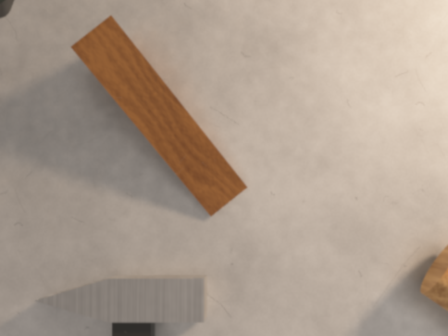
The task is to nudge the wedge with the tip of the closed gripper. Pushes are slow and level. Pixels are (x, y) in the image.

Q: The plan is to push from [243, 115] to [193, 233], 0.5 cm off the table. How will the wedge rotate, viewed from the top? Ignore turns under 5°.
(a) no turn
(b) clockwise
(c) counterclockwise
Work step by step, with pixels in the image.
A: In the image, it goes mostly down.
The center of mass is at [146, 99]. Projected to the push's height, it's at [149, 102].
The push's line passes right of the center of mass.
Pushing down, right of the center of mass, turns it clockwise.
Answer: b
